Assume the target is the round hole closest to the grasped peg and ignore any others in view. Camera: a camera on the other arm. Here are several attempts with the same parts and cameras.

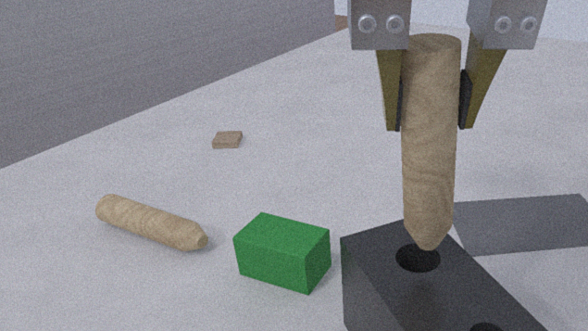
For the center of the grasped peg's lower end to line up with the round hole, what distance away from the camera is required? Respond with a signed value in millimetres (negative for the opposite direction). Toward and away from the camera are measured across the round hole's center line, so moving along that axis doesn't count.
5.5
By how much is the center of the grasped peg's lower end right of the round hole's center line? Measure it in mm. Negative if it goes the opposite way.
4.1
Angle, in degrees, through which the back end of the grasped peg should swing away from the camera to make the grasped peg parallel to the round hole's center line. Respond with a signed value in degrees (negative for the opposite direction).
4.4
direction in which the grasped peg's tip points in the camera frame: [0.03, 0.81, 0.58]

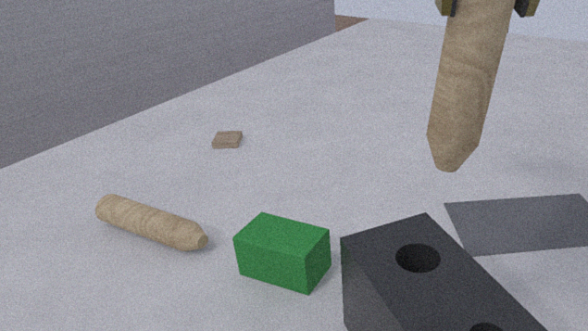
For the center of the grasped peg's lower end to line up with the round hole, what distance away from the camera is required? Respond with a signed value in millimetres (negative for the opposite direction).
2.6
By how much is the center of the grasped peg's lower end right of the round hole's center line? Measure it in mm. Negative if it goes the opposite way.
9.2
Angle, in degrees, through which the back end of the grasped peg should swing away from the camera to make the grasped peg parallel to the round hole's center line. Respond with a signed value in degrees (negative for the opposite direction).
-1.6
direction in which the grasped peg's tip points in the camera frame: [-0.14, 0.85, 0.50]

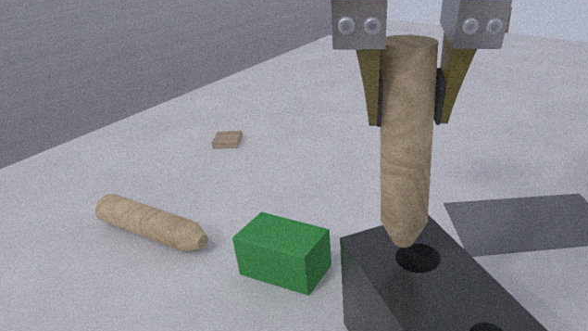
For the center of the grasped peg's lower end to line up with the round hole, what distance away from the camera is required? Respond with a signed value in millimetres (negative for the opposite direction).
1.3
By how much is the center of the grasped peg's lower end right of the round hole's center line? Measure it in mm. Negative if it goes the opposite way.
-7.4
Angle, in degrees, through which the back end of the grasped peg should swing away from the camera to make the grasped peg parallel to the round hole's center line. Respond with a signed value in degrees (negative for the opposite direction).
-1.1
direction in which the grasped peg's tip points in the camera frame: [-0.02, 0.86, 0.51]

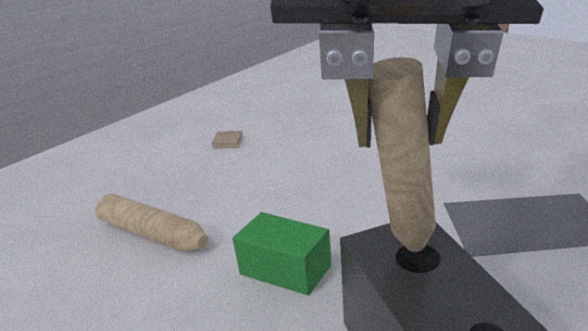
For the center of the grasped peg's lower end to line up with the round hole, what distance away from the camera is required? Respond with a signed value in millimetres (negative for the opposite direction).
-6.5
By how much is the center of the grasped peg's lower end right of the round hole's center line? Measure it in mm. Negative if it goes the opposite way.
-1.5
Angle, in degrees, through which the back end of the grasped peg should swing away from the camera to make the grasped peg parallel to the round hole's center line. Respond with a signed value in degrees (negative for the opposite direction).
6.4
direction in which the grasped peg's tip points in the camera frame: [0.11, 0.79, 0.60]

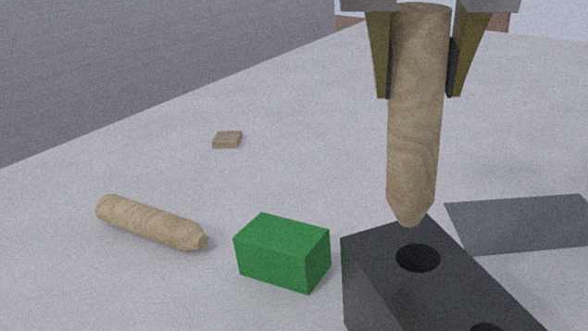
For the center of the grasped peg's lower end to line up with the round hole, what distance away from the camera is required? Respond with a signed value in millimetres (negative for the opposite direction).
1.7
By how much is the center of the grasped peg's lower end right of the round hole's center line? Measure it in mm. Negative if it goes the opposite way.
-5.4
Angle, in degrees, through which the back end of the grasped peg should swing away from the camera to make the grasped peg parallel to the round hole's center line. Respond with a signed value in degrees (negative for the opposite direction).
1.0
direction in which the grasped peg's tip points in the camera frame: [-0.04, 0.84, 0.54]

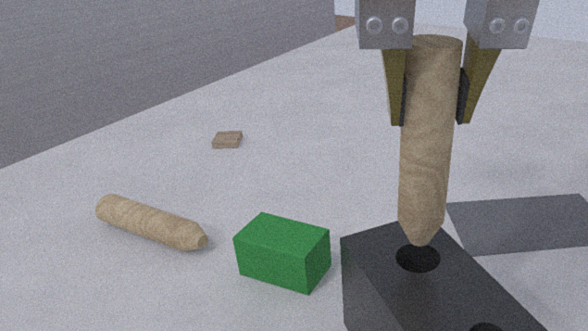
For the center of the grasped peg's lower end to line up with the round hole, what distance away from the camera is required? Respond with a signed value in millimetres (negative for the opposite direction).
0.0
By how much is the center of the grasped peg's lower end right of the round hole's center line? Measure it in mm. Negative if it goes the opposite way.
0.0
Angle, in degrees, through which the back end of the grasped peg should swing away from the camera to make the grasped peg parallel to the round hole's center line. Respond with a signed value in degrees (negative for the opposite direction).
0.0
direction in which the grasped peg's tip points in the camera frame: [-0.03, 0.85, 0.52]

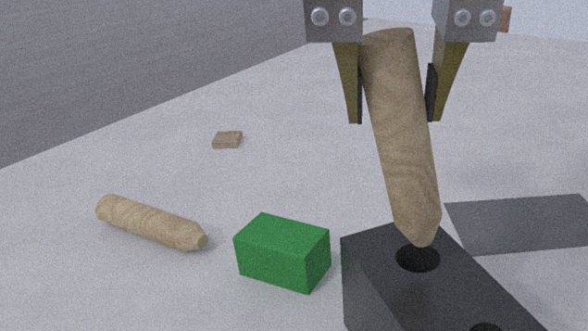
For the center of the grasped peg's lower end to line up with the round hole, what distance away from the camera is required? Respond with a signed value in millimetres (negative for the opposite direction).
6.0
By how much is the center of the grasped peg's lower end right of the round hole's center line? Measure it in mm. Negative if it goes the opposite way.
1.5
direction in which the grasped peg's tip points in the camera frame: [0.18, 0.84, 0.51]

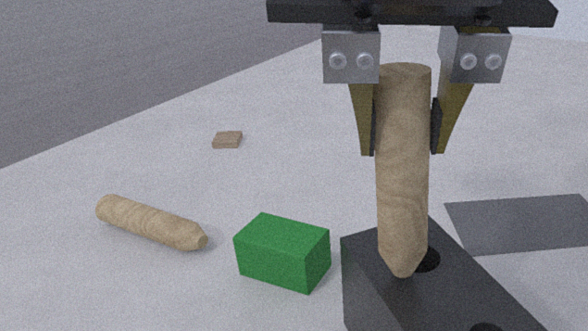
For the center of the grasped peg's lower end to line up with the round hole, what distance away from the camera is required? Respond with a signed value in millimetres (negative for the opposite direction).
13.6
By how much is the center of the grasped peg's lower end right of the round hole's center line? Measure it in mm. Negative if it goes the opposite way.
-6.7
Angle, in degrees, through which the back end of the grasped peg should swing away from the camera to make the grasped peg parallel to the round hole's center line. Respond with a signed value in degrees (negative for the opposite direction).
-2.3
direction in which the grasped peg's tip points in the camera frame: [0.01, 0.87, 0.49]
